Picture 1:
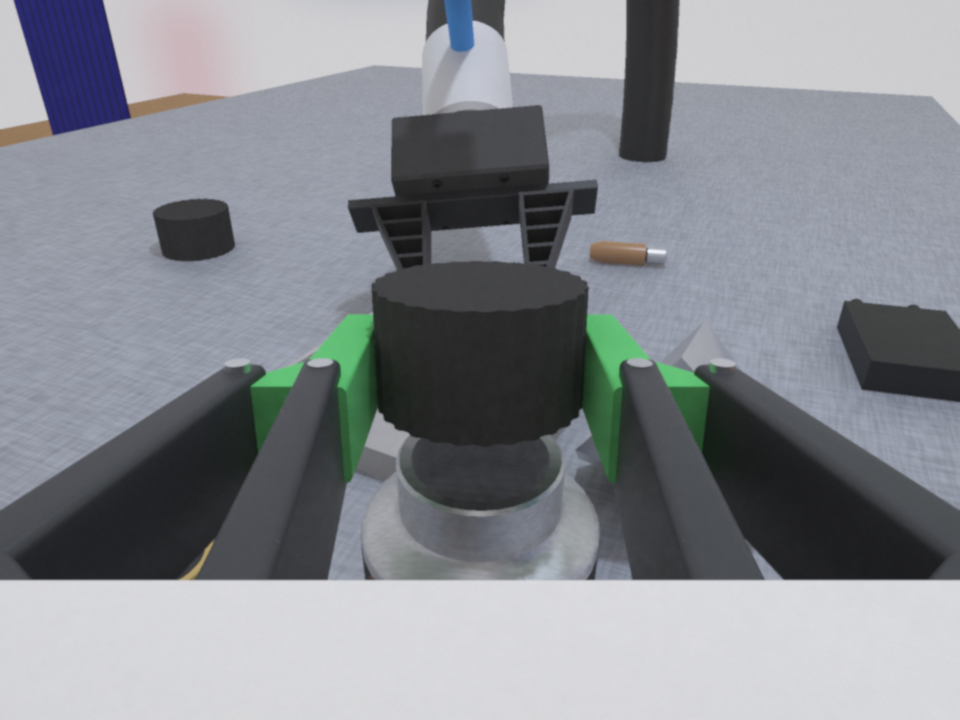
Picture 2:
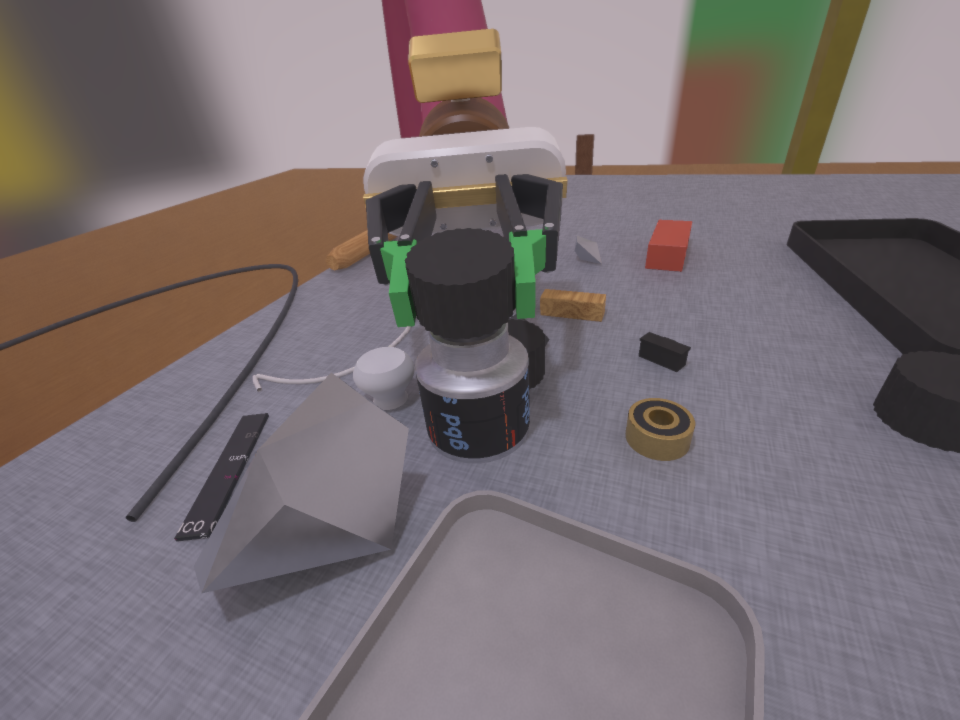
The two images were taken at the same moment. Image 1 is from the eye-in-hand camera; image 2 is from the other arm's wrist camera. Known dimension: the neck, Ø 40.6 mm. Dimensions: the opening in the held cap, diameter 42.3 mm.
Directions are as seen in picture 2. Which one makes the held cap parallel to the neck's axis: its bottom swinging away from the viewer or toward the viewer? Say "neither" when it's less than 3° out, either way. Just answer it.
toward
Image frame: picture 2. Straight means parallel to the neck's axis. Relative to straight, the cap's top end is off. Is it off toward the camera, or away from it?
toward
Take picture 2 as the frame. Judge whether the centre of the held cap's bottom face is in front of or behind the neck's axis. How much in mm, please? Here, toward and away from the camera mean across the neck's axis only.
4.5 mm in front
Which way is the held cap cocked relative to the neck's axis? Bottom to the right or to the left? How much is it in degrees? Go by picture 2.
1° right
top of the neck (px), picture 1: [480, 455]
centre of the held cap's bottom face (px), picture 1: [479, 400]
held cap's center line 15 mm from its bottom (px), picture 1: [479, 340]
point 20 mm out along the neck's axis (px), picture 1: [480, 384]
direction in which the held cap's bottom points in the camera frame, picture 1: [0.00, 0.94, 0.34]
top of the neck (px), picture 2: [467, 325]
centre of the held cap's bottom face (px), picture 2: [465, 306]
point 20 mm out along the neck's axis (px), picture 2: [463, 289]
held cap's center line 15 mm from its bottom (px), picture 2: [462, 280]
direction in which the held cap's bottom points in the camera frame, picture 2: [0.08, 0.72, 0.69]
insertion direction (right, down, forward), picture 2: [0.08, 0.83, 0.55]
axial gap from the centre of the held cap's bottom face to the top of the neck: 12.9 mm
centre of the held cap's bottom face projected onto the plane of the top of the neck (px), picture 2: [467, 329]
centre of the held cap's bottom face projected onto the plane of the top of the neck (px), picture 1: [479, 444]
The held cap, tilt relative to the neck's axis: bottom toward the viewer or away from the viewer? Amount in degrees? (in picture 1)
10° toward
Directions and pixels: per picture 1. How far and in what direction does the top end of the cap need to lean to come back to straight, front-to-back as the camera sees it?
10° toward the camera
